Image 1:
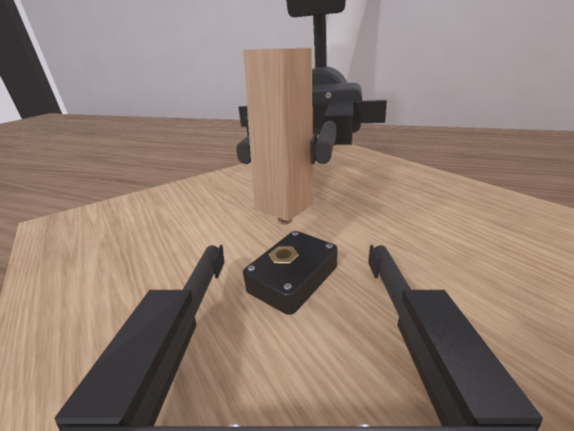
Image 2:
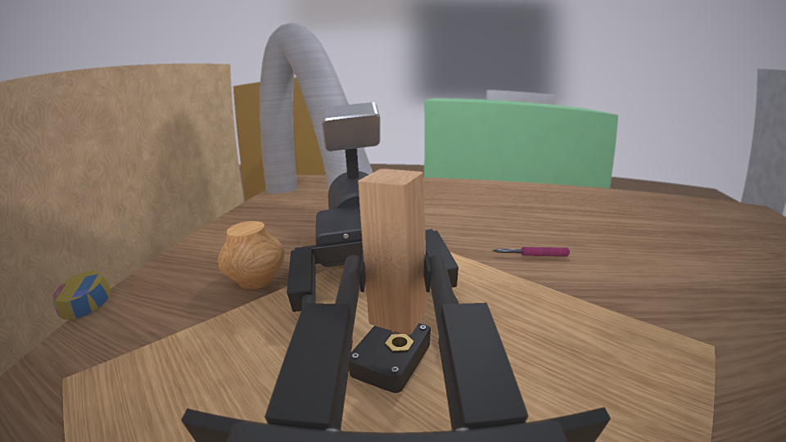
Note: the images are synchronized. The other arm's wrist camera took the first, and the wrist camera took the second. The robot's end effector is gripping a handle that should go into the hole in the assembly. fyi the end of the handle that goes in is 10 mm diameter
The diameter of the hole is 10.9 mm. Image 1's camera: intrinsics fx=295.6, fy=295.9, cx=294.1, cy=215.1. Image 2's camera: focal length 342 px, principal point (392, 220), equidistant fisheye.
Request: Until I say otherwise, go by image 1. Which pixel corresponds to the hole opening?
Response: (283, 254)
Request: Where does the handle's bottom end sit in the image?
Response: (284, 221)
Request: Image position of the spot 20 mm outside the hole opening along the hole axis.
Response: (281, 228)
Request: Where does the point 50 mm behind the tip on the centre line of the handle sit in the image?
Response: (281, 146)
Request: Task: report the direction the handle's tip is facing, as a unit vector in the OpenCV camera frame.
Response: [0.02, 0.88, 0.48]
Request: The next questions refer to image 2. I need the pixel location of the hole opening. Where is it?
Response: (399, 341)
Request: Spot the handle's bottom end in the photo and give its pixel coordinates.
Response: (399, 329)
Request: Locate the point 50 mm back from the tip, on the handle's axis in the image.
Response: (395, 261)
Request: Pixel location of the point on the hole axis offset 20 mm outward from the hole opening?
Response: (399, 319)
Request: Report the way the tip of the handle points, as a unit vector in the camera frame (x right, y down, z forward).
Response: [0.05, 0.92, 0.39]
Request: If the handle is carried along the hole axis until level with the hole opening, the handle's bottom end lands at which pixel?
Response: (399, 351)
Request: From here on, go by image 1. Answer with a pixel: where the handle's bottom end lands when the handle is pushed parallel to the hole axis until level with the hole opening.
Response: (286, 245)
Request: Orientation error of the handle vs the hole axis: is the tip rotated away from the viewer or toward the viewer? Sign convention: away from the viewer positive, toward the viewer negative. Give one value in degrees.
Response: -1
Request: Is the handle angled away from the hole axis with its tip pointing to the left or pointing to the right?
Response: Left
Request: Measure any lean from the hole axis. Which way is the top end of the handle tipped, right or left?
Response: It's tipped right.
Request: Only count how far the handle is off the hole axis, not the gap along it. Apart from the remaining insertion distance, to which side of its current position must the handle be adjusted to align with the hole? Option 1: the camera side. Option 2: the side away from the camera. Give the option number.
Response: 1
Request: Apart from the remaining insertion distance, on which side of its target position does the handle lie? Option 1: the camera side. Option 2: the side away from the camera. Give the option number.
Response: 2
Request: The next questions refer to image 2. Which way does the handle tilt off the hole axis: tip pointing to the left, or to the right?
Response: Right
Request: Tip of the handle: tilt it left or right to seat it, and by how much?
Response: Left by 2°
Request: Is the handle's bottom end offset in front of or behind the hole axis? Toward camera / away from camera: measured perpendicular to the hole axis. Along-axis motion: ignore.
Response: In front
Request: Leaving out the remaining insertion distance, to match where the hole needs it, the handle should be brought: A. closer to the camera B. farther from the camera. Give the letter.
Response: B
